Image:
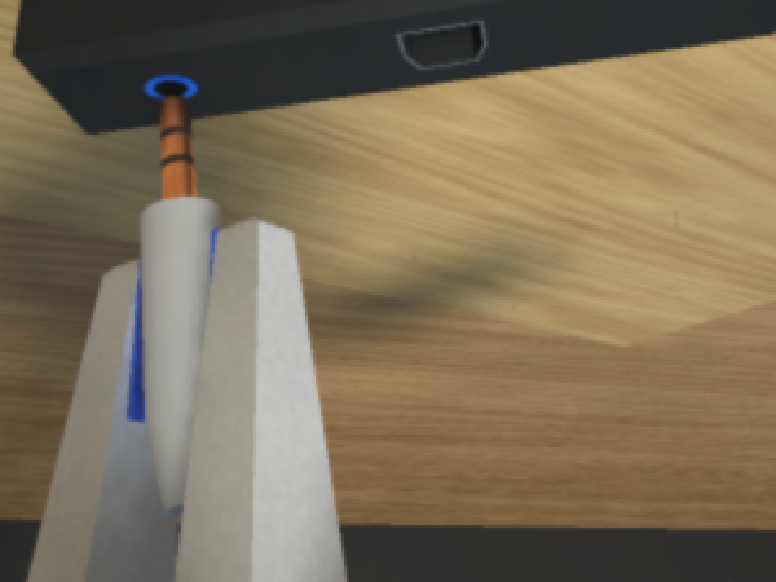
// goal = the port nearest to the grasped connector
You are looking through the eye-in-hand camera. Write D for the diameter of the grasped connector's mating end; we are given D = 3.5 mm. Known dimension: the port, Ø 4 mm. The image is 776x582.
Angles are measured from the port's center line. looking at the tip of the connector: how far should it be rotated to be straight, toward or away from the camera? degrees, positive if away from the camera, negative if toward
-4°

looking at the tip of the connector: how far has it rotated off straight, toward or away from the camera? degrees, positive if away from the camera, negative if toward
+4°

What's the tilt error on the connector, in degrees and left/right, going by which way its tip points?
5° left
